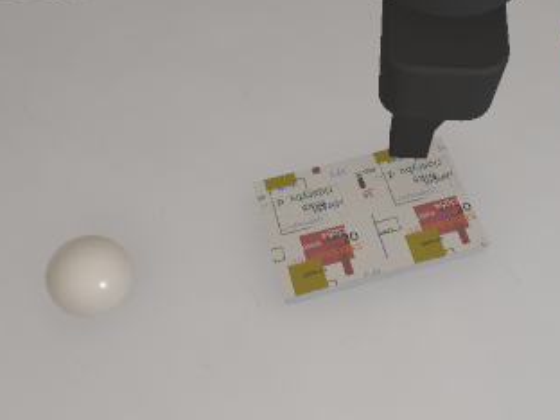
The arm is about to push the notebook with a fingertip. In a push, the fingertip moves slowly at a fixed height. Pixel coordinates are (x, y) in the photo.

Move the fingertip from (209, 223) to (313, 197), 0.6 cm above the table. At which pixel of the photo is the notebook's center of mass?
(367, 216)

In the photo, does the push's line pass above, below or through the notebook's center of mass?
Above it

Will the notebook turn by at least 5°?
Yes
